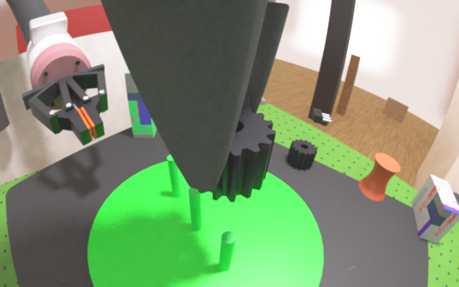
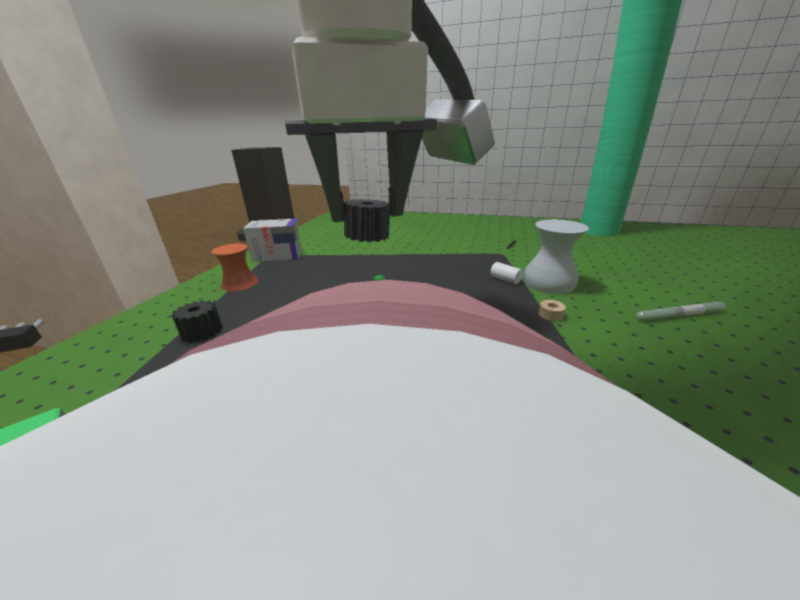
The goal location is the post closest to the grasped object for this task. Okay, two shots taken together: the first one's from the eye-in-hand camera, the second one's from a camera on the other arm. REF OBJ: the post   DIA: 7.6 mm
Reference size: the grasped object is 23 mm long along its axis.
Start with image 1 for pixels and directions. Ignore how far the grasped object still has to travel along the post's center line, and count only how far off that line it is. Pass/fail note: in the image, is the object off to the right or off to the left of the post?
Off to the left
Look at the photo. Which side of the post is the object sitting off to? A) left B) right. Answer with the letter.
A
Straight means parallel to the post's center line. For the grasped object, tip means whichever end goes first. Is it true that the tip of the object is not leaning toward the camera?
Yes
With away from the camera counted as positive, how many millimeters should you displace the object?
-10 mm
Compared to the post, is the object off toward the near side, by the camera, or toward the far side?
Toward the far side, 10 mm.
